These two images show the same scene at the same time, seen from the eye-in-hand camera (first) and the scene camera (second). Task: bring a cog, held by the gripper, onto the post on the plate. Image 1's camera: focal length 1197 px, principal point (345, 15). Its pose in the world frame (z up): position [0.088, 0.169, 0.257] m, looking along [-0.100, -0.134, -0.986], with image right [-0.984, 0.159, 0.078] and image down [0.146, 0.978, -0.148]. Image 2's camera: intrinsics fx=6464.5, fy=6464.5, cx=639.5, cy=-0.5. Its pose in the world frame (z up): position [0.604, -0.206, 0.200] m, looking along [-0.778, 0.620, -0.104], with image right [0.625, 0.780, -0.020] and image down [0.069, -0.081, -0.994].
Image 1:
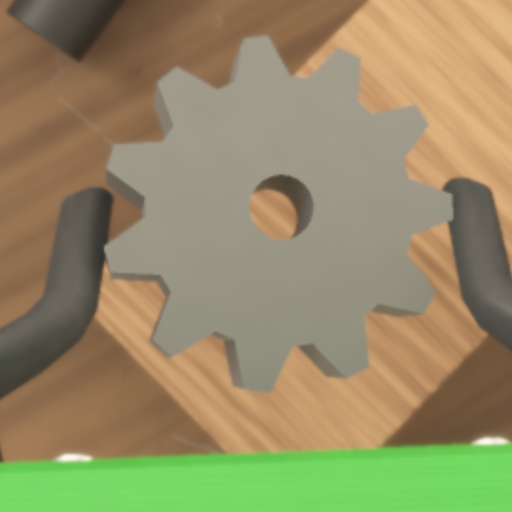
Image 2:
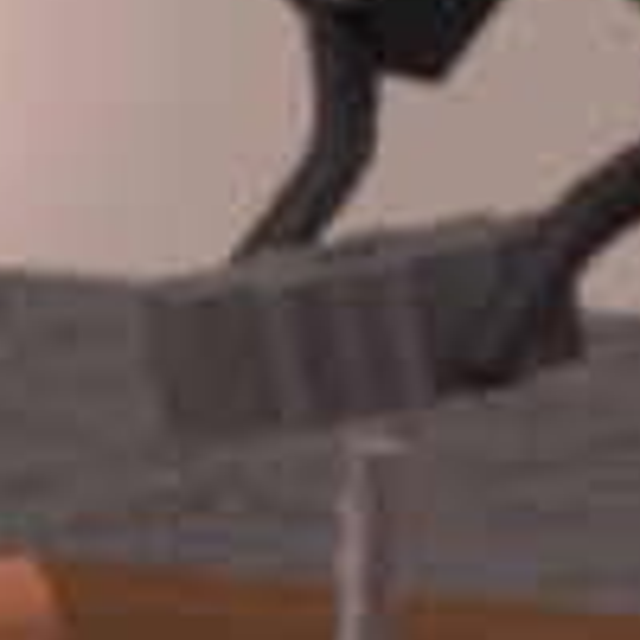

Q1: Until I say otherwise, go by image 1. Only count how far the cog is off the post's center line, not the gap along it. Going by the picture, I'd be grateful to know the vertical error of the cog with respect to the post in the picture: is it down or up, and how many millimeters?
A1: Up, 7.4 mm
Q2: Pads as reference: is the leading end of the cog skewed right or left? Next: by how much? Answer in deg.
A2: Left, 8°
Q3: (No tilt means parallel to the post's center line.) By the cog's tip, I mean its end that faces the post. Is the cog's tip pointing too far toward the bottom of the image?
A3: Yes
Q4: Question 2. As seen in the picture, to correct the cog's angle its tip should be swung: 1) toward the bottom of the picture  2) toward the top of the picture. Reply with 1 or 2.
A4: 2
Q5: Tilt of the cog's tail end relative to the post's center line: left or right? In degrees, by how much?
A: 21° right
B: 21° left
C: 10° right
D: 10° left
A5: C
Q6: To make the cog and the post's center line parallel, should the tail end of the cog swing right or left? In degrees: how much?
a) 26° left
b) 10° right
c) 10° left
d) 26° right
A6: c
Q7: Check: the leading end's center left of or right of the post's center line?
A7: Left
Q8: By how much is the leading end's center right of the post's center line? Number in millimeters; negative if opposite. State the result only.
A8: -14.1
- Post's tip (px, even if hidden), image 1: (369, 267)
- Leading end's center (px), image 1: (267, 219)
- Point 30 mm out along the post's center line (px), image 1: (380, 298)
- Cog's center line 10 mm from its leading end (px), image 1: (277, 210)
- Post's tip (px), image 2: (375, 444)
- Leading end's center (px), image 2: (379, 392)
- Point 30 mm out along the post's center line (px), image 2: (391, 156)
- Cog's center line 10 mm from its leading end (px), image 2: (360, 294)
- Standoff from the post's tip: 8.5 mm
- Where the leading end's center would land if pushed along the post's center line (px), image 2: (374, 475)
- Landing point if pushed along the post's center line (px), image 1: (270, 214)
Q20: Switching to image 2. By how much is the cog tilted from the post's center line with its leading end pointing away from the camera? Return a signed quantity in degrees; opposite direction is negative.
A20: -4
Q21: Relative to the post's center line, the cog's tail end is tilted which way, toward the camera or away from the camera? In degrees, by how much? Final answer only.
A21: Away, 4°
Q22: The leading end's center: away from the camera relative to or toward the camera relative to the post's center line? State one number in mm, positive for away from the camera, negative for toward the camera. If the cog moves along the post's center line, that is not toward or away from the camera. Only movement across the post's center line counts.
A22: -15.9
